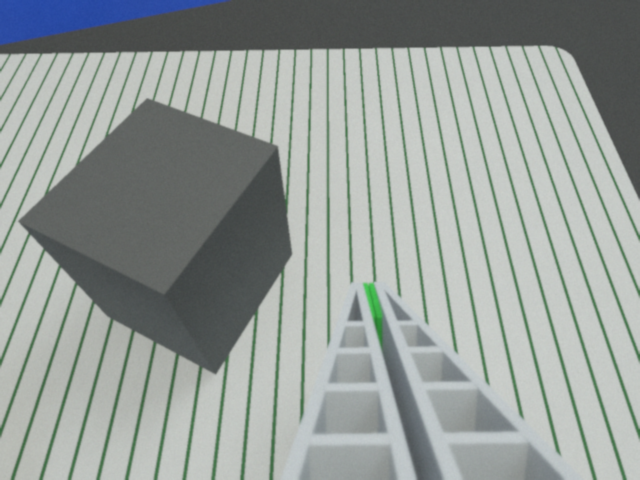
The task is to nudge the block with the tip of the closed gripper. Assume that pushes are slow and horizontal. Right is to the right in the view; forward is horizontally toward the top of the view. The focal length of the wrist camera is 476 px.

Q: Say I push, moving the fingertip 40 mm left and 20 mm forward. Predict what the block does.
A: It slides along with almost no turn.

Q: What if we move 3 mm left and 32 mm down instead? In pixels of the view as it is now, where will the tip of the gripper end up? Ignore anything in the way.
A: (350, 354)

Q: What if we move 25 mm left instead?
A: (267, 310)

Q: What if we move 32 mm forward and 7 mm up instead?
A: (362, 193)

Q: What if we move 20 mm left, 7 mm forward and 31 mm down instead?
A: (298, 332)

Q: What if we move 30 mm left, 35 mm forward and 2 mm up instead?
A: (257, 198)

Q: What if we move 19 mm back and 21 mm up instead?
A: (380, 354)

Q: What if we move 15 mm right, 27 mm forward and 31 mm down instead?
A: (403, 274)

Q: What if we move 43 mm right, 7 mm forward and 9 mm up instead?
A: (543, 264)
